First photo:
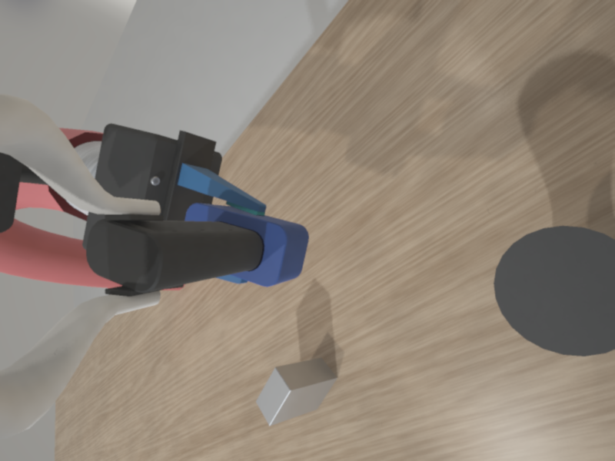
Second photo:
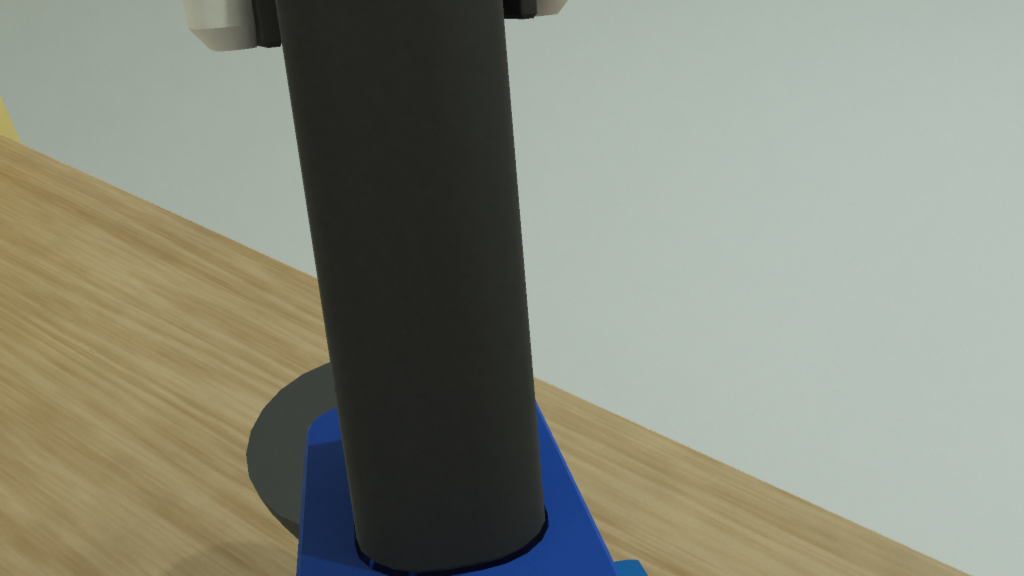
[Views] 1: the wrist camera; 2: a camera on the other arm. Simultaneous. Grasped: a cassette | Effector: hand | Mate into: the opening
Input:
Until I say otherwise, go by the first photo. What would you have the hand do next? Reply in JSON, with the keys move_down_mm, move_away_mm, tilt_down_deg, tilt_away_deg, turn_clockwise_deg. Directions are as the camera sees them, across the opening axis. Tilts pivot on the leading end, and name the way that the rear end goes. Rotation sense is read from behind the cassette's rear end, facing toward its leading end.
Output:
{"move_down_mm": 0.1, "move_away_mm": -0.3, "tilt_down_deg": 0, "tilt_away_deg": 0, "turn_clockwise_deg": 0}

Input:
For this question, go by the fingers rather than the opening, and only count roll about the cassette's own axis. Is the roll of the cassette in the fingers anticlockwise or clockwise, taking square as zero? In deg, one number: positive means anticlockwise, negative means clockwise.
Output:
-14
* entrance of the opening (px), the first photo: (233, 245)
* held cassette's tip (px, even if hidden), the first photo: (232, 245)
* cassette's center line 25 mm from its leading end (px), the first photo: (197, 248)
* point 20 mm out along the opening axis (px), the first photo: (206, 248)
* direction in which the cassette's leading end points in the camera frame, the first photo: [0.38, -0.01, 0.92]
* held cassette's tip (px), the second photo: (443, 486)
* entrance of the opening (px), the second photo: (443, 486)
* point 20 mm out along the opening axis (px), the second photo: (422, 315)
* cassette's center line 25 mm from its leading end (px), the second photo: (417, 267)
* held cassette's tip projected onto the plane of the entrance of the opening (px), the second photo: (443, 487)
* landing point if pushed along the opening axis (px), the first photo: (232, 245)
